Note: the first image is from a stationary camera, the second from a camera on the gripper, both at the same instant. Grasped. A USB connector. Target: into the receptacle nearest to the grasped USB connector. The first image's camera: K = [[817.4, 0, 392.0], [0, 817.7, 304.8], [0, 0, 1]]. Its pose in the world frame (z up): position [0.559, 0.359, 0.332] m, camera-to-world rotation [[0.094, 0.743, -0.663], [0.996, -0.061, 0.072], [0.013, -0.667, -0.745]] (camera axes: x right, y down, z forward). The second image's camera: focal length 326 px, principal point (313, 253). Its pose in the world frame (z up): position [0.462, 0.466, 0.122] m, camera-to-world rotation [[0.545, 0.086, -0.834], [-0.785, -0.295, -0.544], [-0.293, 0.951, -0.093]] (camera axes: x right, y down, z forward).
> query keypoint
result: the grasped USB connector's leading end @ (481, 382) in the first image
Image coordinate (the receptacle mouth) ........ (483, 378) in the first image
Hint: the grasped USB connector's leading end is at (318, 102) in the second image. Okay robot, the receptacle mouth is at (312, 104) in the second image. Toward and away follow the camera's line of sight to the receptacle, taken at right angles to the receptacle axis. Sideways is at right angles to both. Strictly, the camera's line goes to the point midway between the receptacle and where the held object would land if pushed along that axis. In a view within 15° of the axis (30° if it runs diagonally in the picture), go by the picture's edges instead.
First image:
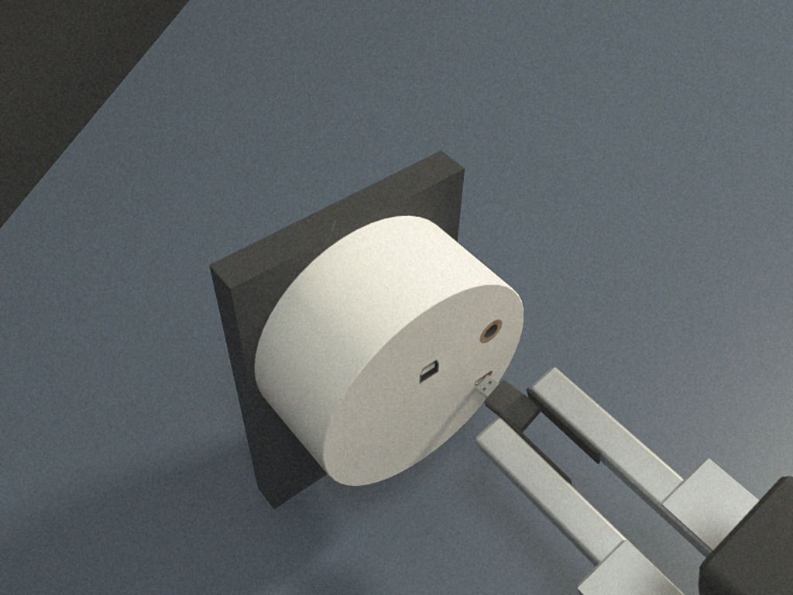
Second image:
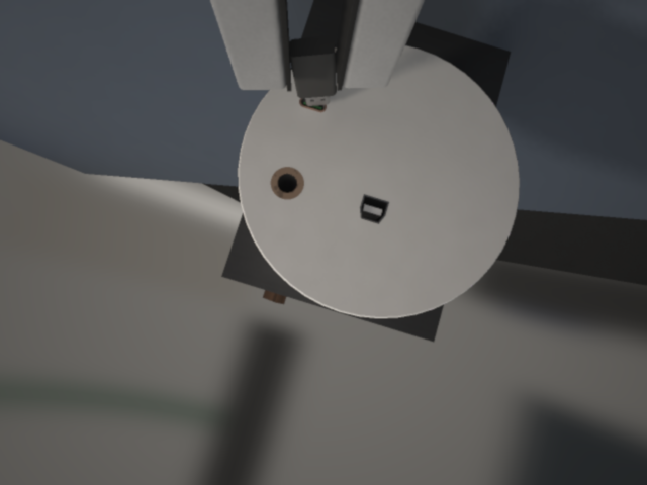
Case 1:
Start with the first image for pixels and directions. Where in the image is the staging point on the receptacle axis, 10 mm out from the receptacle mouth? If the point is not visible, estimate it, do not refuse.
(500, 393)
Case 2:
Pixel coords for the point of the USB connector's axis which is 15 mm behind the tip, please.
(509, 403)
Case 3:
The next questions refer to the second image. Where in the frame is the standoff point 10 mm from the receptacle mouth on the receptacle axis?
(313, 87)
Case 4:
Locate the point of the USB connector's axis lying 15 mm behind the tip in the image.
(314, 73)
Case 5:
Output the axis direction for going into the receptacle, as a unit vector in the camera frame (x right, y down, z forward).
[-0.03, 0.09, 1.00]
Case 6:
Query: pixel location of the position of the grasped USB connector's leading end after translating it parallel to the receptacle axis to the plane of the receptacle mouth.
(318, 103)
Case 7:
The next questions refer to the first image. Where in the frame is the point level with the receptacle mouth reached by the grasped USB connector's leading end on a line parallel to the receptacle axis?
(480, 381)
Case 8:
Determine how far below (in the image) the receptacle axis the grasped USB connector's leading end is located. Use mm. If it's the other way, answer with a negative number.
1.9
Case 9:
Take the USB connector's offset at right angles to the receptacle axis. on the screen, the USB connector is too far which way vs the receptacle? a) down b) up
a
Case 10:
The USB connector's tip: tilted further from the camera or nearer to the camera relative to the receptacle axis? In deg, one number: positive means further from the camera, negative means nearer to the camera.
-4
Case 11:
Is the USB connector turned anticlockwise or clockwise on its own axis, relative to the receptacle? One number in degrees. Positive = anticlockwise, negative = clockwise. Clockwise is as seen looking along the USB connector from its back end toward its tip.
19
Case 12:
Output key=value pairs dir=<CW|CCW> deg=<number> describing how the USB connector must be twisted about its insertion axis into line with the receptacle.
dir=CW deg=19
